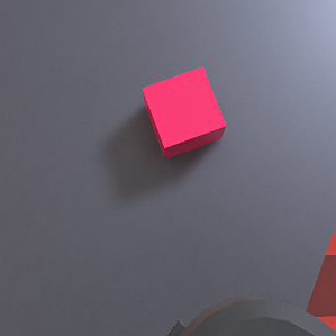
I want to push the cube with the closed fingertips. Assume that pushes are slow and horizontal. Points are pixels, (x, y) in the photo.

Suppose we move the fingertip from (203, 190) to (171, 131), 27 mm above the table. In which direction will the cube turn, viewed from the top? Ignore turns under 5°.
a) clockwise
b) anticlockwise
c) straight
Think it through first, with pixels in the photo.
In the photo, it goes mostly up.
The center of mass is at (183, 114).
The push's line passes left of the center of mass.
Pushing up, left of the center of mass, turns it clockwise.
Answer: a
